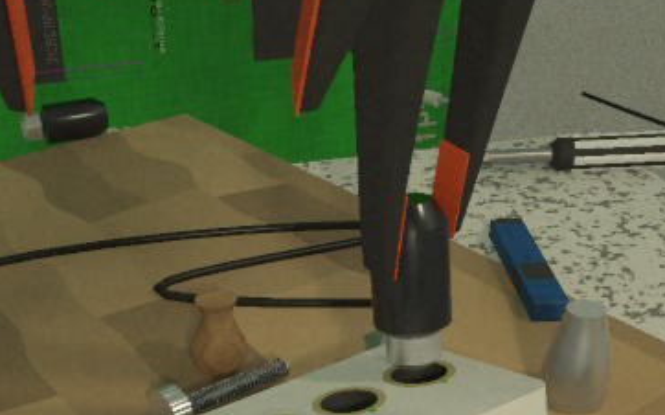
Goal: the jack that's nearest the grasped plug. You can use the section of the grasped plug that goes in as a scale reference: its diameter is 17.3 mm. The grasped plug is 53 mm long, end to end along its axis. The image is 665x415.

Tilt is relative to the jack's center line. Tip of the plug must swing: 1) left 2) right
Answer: 2
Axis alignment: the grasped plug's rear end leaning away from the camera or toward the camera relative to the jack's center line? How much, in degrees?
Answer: Toward, 1°
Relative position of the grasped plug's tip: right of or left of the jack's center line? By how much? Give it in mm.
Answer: Left, 1.0 mm
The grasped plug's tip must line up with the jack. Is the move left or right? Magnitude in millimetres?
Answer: Right, 1.0 mm
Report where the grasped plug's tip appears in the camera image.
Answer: [414, 362]
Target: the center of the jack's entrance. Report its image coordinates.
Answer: [418, 373]
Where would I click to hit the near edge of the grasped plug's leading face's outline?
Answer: [415, 370]
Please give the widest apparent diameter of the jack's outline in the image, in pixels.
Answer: 58 px
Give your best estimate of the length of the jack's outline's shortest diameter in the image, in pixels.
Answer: 21 px
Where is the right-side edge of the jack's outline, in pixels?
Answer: [447, 370]
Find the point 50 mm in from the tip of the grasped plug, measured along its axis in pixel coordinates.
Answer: [406, 208]
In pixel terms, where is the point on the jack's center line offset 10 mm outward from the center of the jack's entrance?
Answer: [415, 343]
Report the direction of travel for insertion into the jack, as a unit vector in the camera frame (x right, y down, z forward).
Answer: [0.18, 0.91, 0.37]
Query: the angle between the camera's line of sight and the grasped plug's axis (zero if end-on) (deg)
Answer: 67°
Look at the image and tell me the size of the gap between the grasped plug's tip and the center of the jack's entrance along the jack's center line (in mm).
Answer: 3.8 mm
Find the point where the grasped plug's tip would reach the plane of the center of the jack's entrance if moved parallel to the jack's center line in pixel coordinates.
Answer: [415, 373]
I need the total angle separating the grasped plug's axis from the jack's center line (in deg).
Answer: 3°
